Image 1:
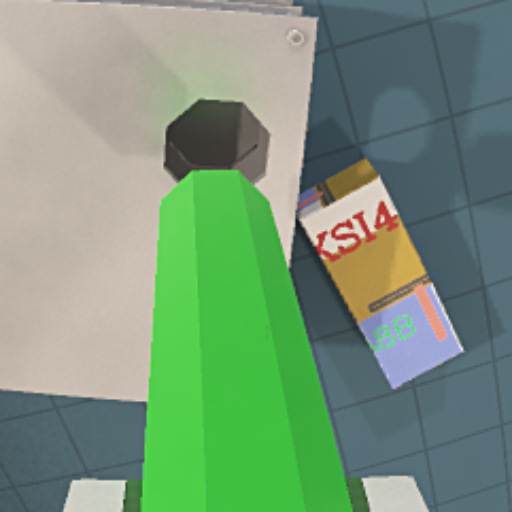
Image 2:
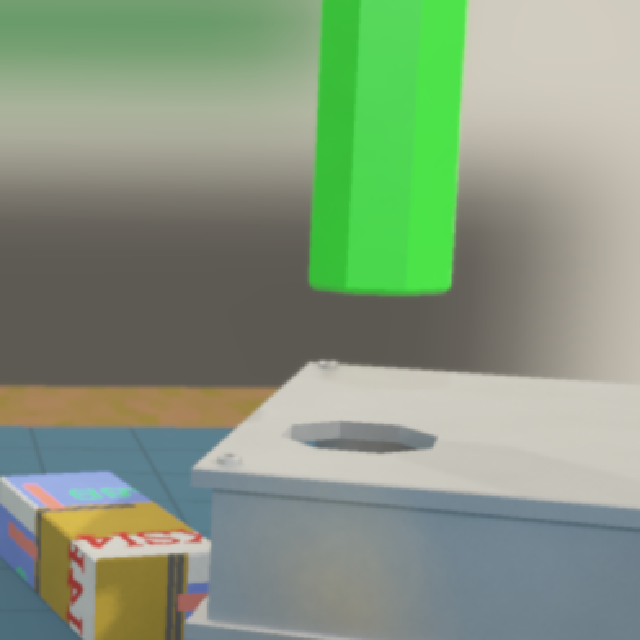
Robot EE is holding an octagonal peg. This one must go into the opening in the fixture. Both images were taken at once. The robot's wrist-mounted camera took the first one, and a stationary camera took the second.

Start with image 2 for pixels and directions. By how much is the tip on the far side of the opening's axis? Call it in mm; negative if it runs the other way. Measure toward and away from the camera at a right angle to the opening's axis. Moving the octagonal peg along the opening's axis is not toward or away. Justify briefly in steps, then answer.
Image 2: tip at (379, 288), opening at (359, 436)
Image 1: tip at (214, 219), opening at (216, 151)
Let g be the gap along the axis, d the offset away from image 2's camera, and s the offset to the right in image 2
s ≈ 2.0 mm
In image 2 it looks 28.2 mm out along the axis: 0.98 g + 0.2 d = 28.2
In image 1 it looks 16.0 mm out along the axis: 0.28 g + 0.96 d - 0.07 s = 16.0
Solving: g = 26.9 mm, d = 9.0 mm
Answer: +9.0

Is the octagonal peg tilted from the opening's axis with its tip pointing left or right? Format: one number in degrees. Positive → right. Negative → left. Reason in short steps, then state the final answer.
Tip at (379, 288)
30 mm back along its center line: (388, 127)
If it were straight, that would be at (390, 127)
The difference has a component of 1.6 px left
At about 5.53 px/mm, that's 1.6 / 5.53 = 0.3 mm
Its rear end leans asin(0.3 / 30) = 1° that way, so its tip points right
Answer: +1

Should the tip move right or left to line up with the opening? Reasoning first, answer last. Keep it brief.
Tip at (379, 288), opening at (359, 436)
Gap along the axis ≈ 26.9 mm
Pushed straight in, it lands at (370, 427)
Its miss has a component of 10.5 px right
Scale that way ≈ 5.38 px/mm
Offset = 10.5 / 5.38 = 2.0 mm
Answer: left

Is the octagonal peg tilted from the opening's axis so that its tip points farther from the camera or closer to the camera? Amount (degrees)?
2° closer
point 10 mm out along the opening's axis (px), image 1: (218, 162)
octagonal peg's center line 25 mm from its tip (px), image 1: (219, 266)
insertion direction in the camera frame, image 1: [0.03, -0.34, 0.94]
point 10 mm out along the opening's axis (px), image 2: (362, 384)
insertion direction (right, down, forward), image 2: [-0.01, 0.97, 0.23]
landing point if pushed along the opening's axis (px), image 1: (211, 183)
